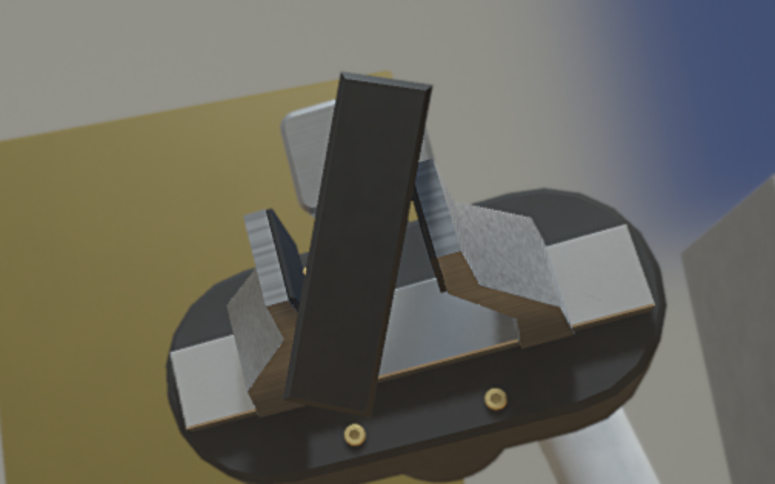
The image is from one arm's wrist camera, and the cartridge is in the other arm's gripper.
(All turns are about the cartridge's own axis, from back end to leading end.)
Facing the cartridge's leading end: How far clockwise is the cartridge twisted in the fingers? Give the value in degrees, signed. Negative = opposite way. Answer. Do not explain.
27
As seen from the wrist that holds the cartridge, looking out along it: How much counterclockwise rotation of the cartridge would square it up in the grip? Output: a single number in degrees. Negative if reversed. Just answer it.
-27
